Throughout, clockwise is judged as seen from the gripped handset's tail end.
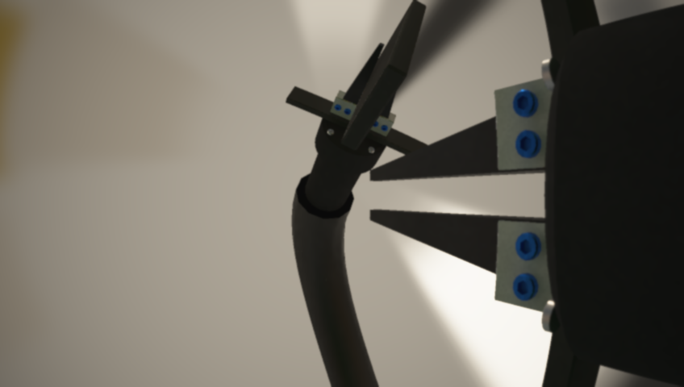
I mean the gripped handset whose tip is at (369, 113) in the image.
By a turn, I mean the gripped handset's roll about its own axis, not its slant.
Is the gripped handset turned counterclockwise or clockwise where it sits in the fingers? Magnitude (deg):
Counterclockwise, 5°
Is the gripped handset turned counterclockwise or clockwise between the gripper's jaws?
Counterclockwise
